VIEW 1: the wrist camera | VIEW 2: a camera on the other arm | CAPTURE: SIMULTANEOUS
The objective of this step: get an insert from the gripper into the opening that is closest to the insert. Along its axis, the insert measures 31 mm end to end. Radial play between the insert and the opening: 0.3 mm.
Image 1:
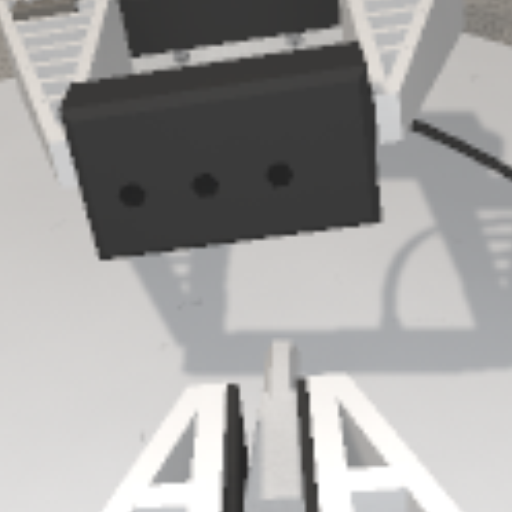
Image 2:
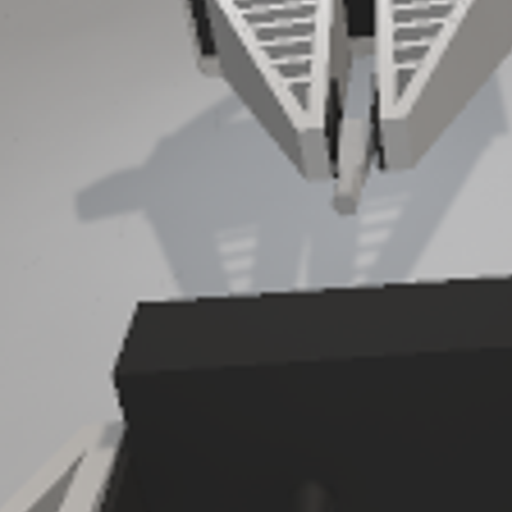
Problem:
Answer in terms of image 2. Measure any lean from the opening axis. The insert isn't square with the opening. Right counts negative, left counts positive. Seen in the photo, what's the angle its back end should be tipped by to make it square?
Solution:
4°
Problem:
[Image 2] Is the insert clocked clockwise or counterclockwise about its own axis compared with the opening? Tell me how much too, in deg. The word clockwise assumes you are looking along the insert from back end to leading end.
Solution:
Unclear from this view: probably between 32 degrees clockwise and 4 degrees counterclockwise. I'd look again from closer, or from another side.
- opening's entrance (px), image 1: (279, 175)
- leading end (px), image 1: (283, 351)
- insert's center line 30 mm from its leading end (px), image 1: (275, 508)
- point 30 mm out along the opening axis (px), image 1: (285, 254)
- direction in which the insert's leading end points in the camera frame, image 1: [0.06, -0.51, 0.86]
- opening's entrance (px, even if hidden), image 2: (319, 408)
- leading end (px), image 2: (344, 205)
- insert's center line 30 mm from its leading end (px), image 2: (359, 134)
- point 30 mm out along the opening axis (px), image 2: (330, 284)
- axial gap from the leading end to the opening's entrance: 56.4 mm
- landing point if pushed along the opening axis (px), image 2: (331, 410)
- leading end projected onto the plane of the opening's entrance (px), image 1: (272, 178)
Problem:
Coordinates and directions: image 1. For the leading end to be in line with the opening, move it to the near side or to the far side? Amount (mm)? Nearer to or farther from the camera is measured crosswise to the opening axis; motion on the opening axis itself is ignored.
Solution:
near side, 0.6 mm
